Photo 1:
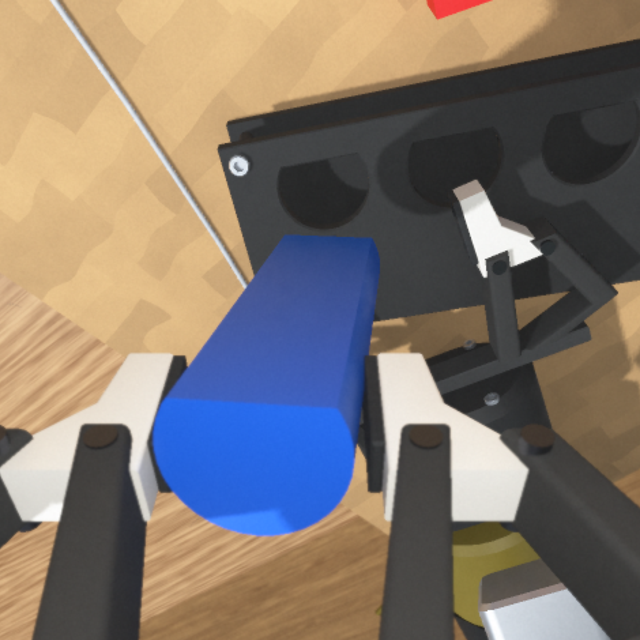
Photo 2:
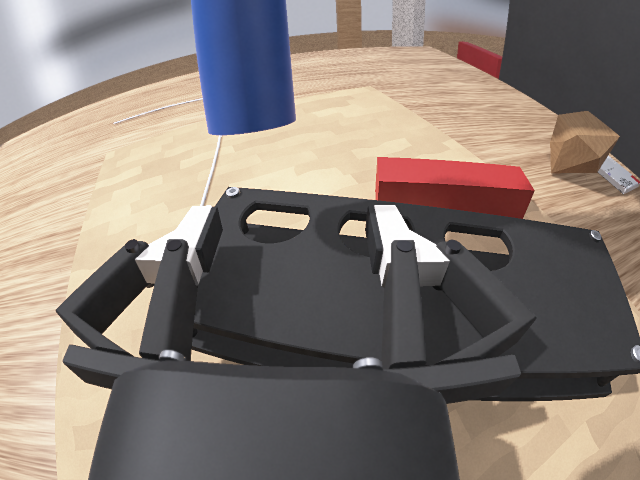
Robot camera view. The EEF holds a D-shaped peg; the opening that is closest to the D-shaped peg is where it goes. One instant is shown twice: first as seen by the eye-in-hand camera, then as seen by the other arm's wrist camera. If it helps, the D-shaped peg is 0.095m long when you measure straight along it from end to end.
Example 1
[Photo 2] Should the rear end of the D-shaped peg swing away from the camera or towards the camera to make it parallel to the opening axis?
towards
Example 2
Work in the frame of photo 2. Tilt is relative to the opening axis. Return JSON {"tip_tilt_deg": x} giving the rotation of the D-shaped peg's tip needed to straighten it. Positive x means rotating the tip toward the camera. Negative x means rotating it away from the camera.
{"tip_tilt_deg": -14}
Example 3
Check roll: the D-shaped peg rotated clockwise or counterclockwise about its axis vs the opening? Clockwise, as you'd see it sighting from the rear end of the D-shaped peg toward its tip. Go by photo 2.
clockwise
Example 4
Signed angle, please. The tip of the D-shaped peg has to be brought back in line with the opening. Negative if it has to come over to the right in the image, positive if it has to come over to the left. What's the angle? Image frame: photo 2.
-3°
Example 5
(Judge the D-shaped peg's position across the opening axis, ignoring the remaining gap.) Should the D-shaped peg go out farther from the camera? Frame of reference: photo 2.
Yes
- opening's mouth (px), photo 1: (324, 187)
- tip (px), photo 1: (327, 266)
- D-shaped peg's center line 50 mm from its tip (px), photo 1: (300, 334)
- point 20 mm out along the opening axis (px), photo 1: (324, 214)
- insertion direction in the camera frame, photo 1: [0.00, -0.65, 0.76]
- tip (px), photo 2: (251, 124)
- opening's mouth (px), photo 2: (274, 216)
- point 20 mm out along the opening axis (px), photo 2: (266, 175)
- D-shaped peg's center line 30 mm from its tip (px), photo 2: (241, 30)
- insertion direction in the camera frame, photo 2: [0.06, 0.72, 0.70]
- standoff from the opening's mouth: 42.8 mm
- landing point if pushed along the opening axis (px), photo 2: (271, 224)
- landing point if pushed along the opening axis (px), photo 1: (327, 201)
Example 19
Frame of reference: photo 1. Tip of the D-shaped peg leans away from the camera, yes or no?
Yes
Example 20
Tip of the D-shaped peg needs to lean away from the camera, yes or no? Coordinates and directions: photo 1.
No
